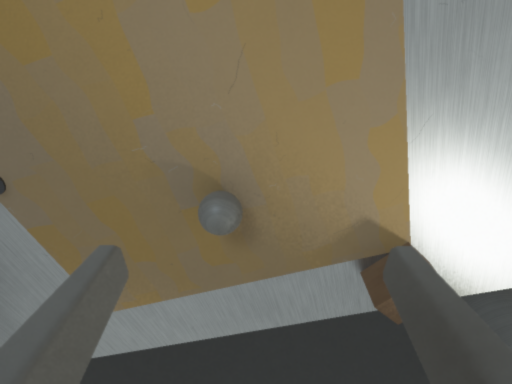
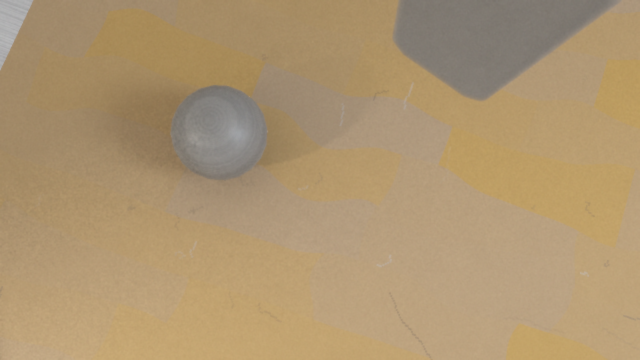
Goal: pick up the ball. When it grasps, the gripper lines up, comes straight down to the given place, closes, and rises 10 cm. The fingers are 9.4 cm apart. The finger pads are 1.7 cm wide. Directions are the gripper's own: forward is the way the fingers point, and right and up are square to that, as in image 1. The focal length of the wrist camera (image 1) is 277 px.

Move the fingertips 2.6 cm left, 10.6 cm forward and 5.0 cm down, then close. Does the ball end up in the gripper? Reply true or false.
true

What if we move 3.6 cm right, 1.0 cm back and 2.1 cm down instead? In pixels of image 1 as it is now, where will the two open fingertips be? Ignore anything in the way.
(225, 323) and (481, 324)

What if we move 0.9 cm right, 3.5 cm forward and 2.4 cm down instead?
(181, 244) and (364, 245)
